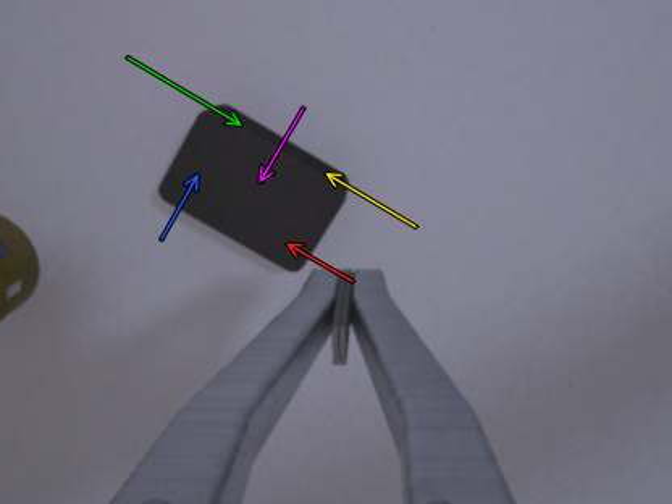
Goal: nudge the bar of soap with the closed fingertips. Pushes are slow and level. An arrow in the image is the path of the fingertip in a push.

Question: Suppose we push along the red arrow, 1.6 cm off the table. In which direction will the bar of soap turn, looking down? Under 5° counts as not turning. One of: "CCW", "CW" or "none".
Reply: CW
